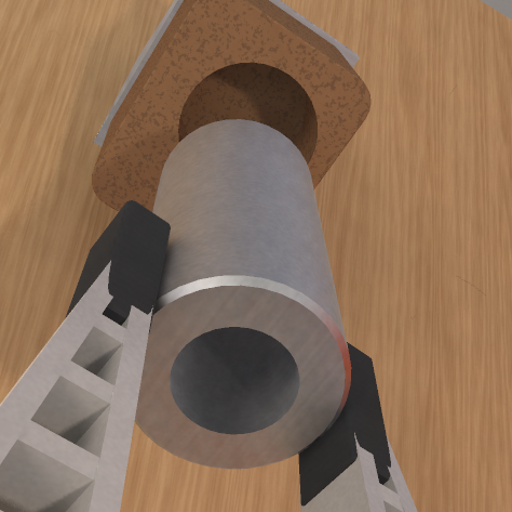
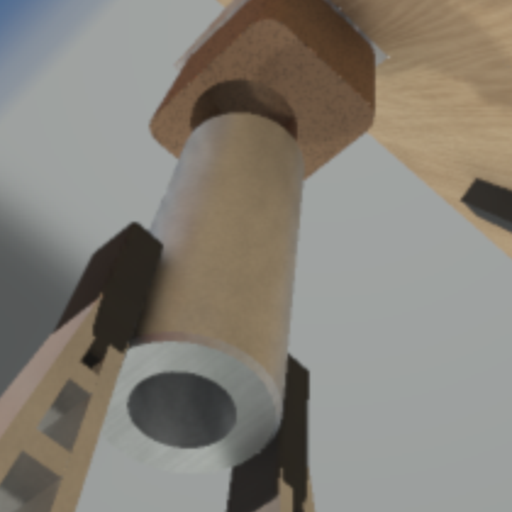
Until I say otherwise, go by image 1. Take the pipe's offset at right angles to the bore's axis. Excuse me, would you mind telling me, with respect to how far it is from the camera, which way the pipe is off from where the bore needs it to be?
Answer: Too far from the camera

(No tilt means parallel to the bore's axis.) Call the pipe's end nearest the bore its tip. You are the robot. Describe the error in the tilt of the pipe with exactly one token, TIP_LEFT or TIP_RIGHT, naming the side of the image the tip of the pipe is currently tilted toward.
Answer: TIP_RIGHT

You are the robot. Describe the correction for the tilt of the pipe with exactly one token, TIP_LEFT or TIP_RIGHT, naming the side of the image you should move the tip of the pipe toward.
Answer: TIP_LEFT

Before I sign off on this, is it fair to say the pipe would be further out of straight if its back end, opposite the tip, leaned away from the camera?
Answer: Yes

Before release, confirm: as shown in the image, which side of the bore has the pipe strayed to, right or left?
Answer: Left
